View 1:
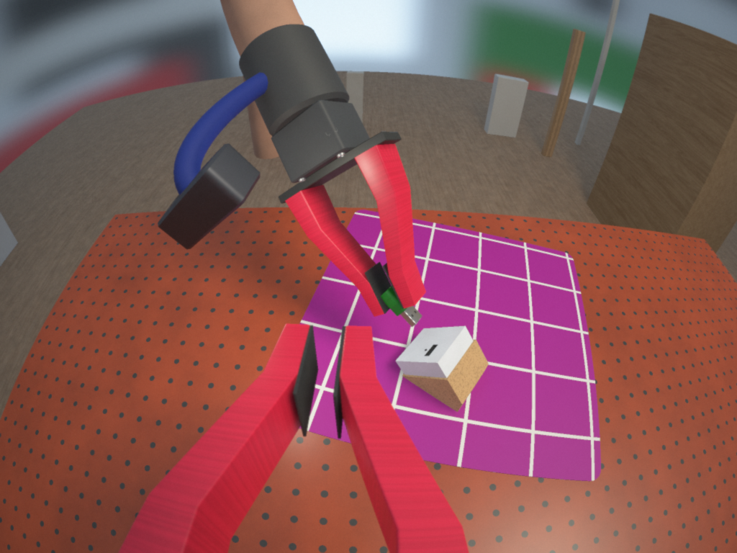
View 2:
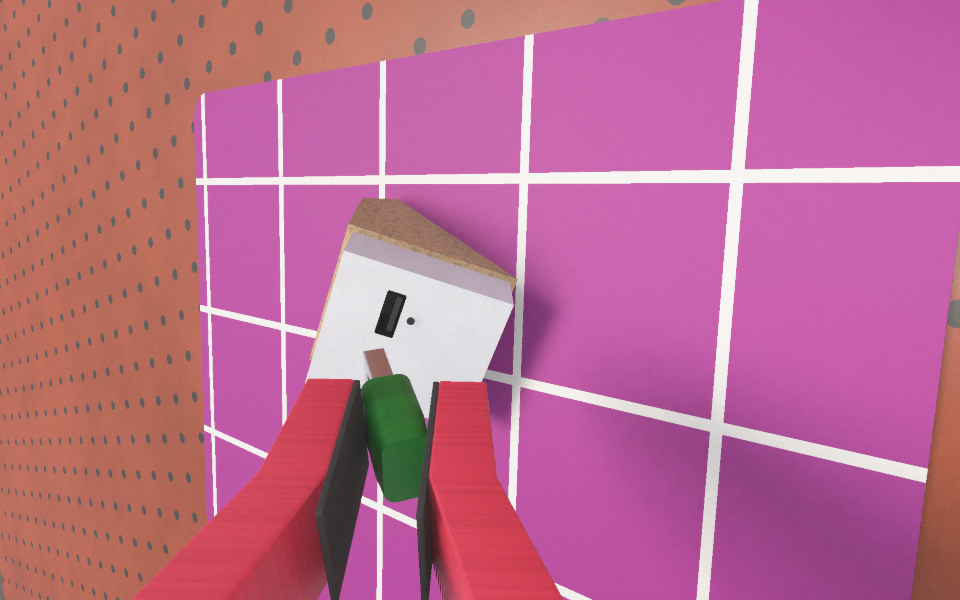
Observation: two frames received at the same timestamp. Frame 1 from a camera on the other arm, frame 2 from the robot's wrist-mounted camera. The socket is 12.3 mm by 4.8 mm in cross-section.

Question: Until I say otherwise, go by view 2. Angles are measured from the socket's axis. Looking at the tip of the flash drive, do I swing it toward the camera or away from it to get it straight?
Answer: Away
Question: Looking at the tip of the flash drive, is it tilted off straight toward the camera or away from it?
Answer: Toward
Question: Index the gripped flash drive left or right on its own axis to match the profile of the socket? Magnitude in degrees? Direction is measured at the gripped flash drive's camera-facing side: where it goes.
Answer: right, 19 degrees
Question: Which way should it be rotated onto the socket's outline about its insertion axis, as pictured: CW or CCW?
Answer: CW
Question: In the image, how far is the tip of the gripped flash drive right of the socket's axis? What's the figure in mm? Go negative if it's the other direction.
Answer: -0.4
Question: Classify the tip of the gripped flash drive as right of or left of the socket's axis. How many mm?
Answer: left, 0.4 mm
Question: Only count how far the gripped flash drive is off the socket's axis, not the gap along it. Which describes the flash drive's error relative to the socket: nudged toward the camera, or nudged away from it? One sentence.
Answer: It's nudged away from the camera.
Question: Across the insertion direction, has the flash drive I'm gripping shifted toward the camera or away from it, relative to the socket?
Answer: It has shifted away from the camera.
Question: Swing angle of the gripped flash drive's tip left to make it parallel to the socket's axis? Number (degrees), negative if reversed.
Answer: -19
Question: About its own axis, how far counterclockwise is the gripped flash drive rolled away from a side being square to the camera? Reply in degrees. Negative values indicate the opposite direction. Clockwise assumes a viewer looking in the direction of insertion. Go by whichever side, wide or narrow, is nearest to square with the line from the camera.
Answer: -11
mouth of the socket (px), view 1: (431, 350)
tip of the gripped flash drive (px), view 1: (417, 321)
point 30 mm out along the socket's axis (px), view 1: (410, 316)
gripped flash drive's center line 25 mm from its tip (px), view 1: (392, 294)
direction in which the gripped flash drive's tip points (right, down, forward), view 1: [0.67, 0.74, -0.03]
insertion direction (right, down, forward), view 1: [0.52, 0.82, 0.24]
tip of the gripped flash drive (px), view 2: (374, 372)
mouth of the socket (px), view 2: (390, 314)
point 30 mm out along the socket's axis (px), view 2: (375, 378)
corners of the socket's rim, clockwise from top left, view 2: (388, 289), (407, 295), (392, 338), (373, 332)
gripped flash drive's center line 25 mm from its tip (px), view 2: (401, 452)
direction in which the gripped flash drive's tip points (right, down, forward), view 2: [-0.32, -0.49, 0.81]
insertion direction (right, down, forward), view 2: [-0.03, -0.41, 0.91]
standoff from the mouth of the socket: 23.8 mm
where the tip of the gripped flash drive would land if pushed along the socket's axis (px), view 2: (386, 322)
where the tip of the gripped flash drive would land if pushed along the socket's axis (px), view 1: (433, 348)
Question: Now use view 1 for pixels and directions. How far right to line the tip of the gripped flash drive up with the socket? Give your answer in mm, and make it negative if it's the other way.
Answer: -2.0
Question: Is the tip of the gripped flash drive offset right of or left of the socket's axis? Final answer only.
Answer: right
